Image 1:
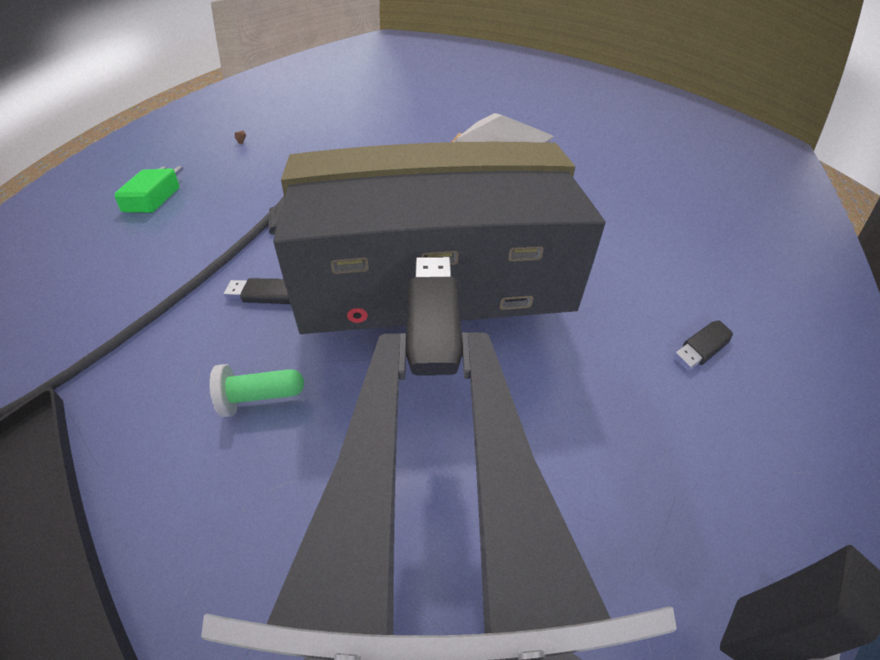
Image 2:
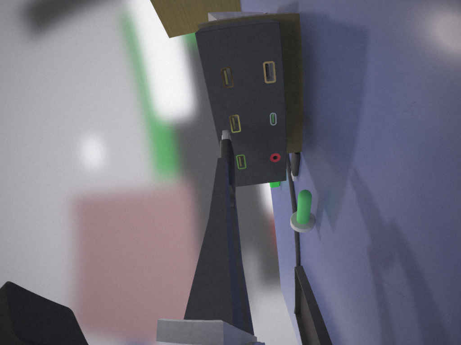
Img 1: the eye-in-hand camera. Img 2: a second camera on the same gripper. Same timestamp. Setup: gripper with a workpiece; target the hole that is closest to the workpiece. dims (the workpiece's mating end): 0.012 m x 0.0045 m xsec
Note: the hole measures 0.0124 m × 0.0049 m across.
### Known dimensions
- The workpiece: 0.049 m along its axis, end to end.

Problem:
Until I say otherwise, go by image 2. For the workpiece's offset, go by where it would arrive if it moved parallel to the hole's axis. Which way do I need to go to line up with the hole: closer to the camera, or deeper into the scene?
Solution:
Closer to the camera.

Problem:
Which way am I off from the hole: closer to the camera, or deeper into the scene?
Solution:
Deeper into the scene.

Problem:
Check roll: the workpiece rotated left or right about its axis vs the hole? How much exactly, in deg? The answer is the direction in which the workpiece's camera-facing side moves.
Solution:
left, 1.2°

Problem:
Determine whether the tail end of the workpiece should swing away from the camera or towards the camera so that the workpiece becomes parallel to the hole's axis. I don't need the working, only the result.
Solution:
towards

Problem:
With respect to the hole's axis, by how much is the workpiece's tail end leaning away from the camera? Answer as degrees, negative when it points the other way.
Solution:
6.7
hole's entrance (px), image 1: [439, 258]
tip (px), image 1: [433, 262]
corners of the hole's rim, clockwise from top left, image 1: [423, 254], [455, 252], [455, 262], [423, 264]
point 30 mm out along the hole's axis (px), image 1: [451, 313]
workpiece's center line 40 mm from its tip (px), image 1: [434, 346]
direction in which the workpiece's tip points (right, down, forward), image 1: [-0.02, -0.73, 0.68]
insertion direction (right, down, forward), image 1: [-0.13, -0.73, 0.67]
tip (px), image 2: [227, 136]
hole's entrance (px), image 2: [235, 123]
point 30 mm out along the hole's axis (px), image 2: [236, 147]
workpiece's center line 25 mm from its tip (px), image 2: [227, 162]
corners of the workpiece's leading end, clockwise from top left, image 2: [222, 130], [228, 129], [231, 142], [225, 143]
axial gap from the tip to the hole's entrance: 9.7 mm
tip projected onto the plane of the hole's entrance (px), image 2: [227, 129]
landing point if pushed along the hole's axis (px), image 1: [429, 246]

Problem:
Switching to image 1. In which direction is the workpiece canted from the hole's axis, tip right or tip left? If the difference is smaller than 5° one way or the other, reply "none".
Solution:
right

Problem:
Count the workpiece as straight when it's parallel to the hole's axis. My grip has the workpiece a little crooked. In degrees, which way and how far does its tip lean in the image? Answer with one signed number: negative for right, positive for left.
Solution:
-6.5°

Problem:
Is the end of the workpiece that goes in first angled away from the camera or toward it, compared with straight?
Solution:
away
